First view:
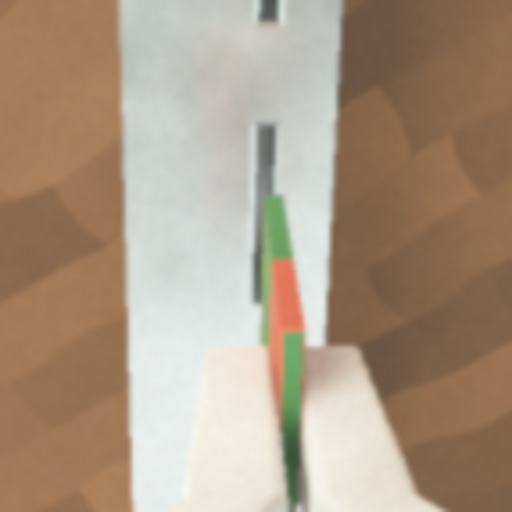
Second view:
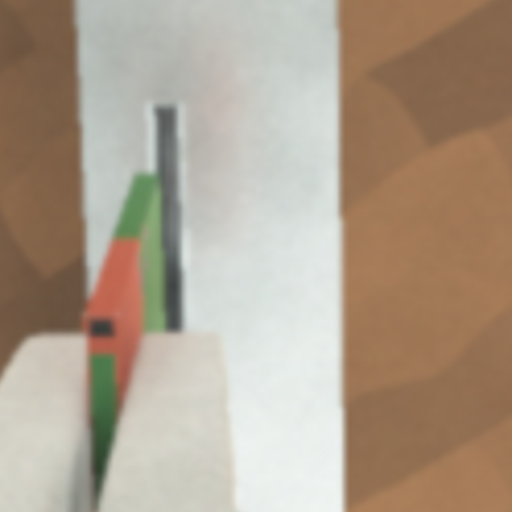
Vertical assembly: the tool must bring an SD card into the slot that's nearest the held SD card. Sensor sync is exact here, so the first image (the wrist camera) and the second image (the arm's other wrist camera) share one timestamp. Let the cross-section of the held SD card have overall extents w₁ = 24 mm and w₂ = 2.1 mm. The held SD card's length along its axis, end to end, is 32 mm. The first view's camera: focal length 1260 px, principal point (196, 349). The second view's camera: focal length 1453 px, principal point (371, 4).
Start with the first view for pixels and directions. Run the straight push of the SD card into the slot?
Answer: Yes. It's lined up and straight, so guide it straight in.
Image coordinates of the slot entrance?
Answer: (263, 220)
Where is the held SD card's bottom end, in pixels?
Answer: (270, 296)
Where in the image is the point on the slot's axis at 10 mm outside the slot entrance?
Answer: (266, 251)
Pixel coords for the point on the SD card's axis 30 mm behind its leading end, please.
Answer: (287, 438)
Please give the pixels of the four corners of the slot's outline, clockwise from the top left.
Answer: (256, 127), (276, 127), (270, 307), (252, 307)
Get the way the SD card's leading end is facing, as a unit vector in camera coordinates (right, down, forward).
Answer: [0.00, -0.46, 0.89]
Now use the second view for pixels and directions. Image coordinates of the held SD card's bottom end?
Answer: (152, 303)
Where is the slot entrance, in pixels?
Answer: (168, 222)
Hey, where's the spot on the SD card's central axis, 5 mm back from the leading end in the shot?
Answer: (146, 326)
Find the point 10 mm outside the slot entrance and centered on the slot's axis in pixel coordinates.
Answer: (161, 256)
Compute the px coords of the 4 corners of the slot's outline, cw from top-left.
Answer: (153, 107), (177, 106), (184, 334), (160, 335)
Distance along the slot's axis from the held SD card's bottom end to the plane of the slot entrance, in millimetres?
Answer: 22.3 mm
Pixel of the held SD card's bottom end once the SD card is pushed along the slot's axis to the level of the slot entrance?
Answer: (169, 221)
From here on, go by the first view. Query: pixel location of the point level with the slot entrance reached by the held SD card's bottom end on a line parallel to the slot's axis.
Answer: (263, 221)
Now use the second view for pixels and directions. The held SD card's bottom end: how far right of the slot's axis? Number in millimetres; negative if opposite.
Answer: 0.0
